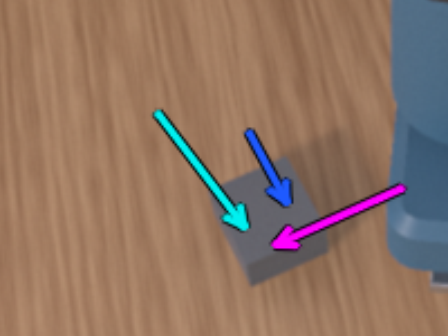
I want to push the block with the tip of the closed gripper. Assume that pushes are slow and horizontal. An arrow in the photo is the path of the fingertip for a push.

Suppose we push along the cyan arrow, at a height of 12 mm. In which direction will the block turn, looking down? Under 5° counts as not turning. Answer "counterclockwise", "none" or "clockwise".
counterclockwise
